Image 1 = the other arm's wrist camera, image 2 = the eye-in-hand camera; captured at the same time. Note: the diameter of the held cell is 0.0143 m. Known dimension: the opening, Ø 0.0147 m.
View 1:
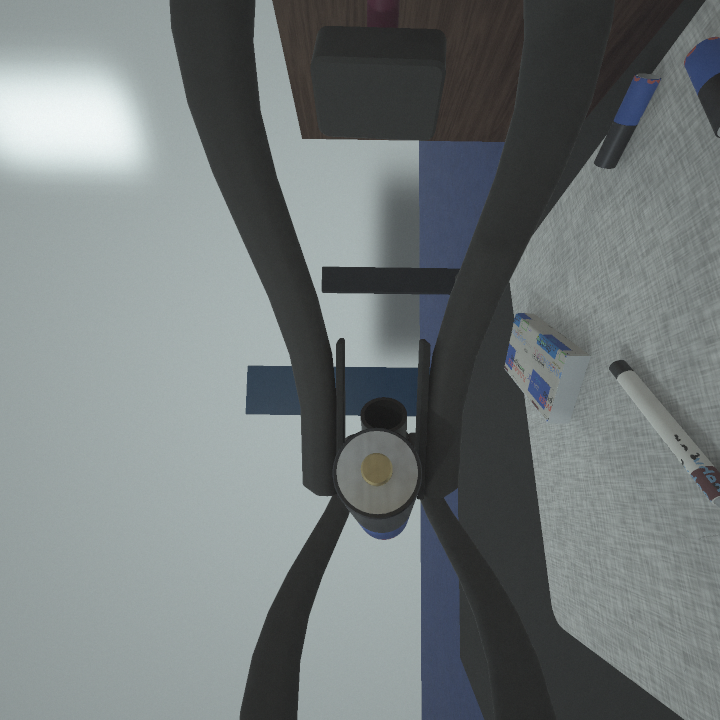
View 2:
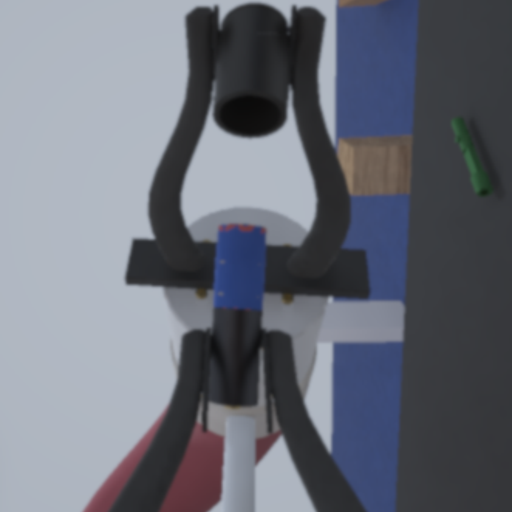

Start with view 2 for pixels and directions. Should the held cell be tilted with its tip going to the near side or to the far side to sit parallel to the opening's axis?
far side
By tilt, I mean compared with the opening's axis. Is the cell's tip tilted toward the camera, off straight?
Yes.
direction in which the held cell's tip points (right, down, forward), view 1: [0.08, 0.49, 0.87]
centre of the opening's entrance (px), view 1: [383, 414]
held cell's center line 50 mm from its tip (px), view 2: [232, 403]
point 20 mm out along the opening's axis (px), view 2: [245, 188]
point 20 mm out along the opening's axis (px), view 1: [382, 376]
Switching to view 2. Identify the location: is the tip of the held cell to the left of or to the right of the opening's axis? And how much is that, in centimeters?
0.0 cm
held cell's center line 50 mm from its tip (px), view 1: [376, 470]
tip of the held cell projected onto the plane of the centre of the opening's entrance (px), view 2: [243, 204]
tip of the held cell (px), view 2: [242, 226]
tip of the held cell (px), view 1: [383, 511]
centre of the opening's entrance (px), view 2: [249, 115]
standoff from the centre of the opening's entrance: 0.8 cm
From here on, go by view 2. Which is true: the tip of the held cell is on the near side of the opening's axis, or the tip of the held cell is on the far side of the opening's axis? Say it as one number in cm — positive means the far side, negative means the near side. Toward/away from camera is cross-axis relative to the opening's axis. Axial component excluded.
4.2
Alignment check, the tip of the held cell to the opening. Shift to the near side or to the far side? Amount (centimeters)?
near side, 4.2 cm
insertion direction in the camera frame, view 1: [0.07, 0.76, 0.65]
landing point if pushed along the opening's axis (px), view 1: [383, 524]
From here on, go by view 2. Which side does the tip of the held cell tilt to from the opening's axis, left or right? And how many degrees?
0°
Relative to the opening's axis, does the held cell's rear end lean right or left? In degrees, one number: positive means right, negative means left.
0
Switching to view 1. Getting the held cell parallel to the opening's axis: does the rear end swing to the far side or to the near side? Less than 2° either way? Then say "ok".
far side
